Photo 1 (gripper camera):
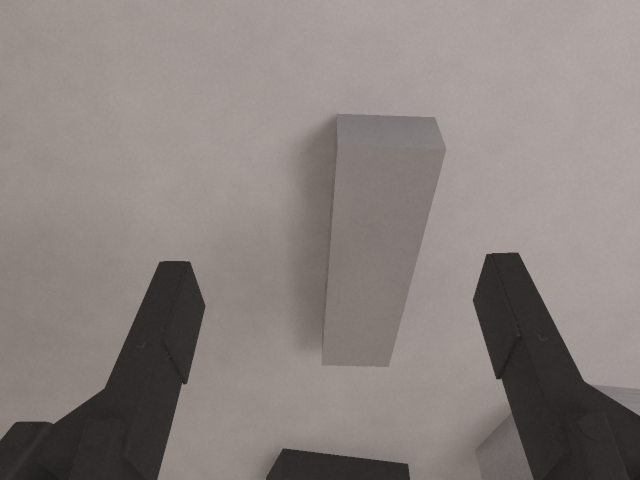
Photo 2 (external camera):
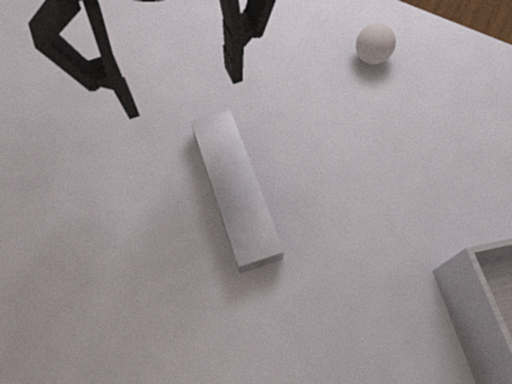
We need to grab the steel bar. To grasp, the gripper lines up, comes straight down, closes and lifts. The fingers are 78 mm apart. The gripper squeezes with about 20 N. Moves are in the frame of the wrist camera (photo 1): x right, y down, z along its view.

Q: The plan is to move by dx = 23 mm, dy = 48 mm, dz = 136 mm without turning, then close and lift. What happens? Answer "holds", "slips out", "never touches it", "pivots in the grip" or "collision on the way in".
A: pivots in the grip
